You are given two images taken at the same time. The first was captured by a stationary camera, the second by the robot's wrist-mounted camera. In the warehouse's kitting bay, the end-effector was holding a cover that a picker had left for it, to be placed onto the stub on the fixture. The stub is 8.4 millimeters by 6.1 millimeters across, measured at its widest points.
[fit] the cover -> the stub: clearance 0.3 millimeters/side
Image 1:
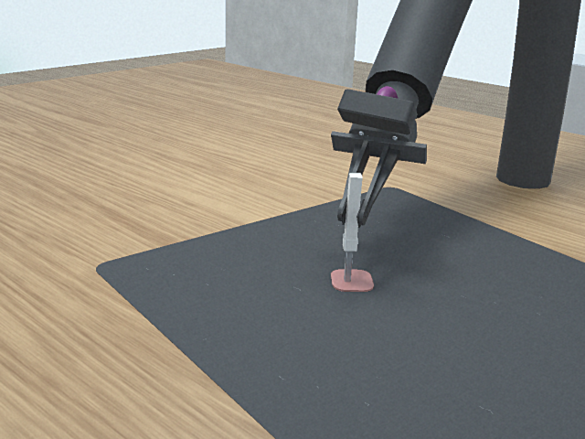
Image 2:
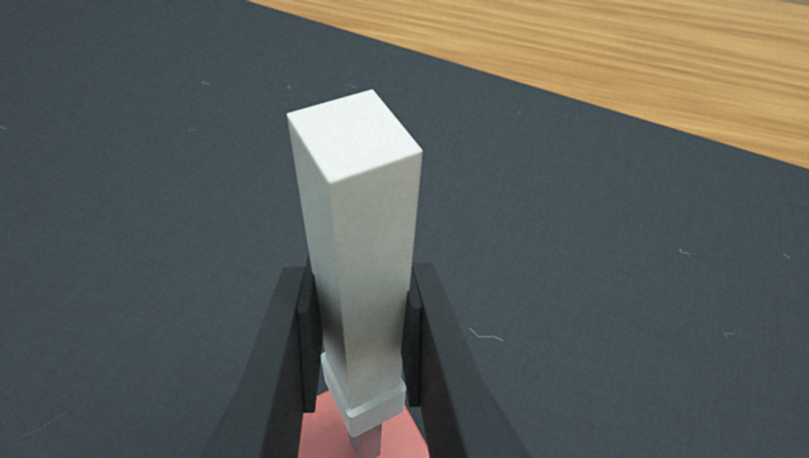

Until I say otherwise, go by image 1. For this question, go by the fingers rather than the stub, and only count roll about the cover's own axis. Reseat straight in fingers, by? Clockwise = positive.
+24°

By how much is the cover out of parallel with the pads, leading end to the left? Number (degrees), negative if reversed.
0

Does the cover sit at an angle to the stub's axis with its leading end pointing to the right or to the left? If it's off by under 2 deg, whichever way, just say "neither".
neither

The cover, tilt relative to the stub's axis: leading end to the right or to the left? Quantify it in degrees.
0 deg

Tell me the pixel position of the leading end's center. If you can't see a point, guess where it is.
(349, 247)

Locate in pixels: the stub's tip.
(349, 250)

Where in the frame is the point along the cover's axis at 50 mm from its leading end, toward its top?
(353, 198)

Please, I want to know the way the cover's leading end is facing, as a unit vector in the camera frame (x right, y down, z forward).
[-0.04, 0.92, 0.39]

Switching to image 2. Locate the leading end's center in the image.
(363, 394)

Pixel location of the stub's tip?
(363, 399)

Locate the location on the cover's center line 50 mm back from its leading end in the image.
(357, 255)

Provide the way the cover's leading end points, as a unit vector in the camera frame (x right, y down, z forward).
[-0.04, 0.64, 0.77]

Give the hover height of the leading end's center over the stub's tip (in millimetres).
3 mm

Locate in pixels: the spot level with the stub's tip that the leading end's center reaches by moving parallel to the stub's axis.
(363, 399)

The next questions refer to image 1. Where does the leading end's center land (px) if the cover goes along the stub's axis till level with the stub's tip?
(349, 250)
